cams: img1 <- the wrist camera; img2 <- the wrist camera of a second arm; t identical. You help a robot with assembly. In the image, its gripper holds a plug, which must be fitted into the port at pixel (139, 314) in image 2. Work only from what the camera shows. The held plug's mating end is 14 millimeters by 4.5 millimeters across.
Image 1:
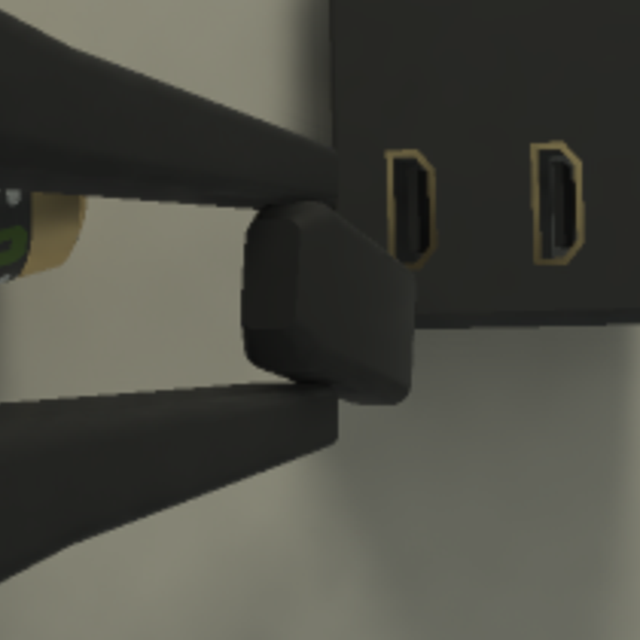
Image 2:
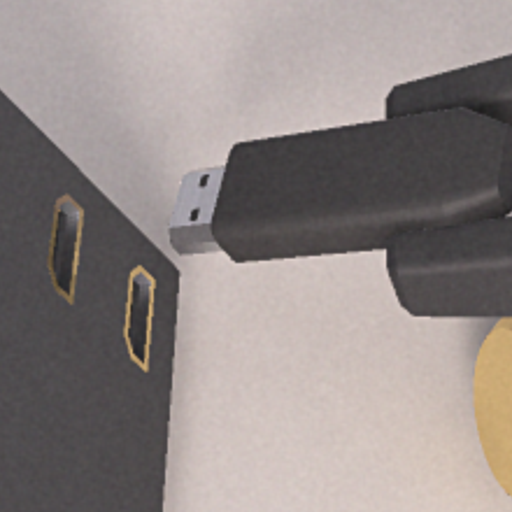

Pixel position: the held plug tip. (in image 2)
(182, 209)

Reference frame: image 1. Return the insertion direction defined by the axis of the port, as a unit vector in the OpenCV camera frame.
[0.28, 0.00, 0.96]

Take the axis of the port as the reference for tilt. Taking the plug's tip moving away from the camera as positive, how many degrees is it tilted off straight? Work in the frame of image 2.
6.8°

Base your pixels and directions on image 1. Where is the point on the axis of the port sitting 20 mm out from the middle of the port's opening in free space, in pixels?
(369, 200)

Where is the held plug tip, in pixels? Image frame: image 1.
(397, 345)

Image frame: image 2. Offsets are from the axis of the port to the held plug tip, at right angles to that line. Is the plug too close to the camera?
No.

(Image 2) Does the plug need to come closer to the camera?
Yes.

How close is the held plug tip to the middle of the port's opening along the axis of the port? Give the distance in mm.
5.4 mm

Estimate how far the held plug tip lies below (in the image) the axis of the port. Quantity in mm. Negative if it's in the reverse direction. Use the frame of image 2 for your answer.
-13.6

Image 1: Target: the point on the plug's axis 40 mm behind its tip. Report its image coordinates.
(299, 290)

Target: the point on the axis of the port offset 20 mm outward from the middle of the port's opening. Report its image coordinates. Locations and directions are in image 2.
(264, 284)

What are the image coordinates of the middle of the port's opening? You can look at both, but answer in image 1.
(411, 209)

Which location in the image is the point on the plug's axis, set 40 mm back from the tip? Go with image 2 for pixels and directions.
(441, 176)

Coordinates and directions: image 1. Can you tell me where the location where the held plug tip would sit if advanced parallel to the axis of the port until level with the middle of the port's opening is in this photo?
(408, 344)

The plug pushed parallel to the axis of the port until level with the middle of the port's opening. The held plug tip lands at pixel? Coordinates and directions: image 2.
(151, 217)

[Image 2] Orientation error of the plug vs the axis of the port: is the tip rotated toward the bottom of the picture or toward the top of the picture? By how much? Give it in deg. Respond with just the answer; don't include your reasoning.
Up, 7.6 degrees

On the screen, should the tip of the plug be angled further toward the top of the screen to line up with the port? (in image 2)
No

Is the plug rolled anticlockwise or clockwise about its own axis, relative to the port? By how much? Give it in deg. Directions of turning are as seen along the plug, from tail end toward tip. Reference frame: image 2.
Clockwise, 1.5 degrees

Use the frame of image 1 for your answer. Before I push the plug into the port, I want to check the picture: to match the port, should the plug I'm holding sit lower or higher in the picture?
higher

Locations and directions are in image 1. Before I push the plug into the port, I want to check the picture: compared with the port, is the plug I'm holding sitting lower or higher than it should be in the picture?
lower
